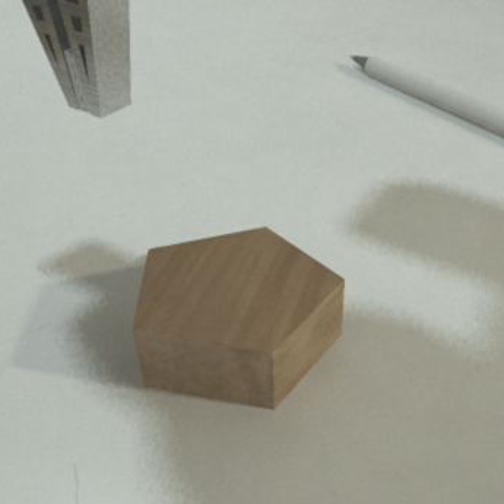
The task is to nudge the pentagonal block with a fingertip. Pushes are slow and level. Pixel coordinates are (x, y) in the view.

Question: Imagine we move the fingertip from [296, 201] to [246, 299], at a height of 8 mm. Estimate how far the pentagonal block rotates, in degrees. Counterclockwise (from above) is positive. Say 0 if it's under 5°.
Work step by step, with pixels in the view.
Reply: In the view, it goes mostly down.
The center of mass is at [236, 311]. Projected to the push's height, it's at [236, 316].
The push's line passes through the center of mass.
Pushing down, through the center of mass, slides it with almost no turn.
Answer: 0
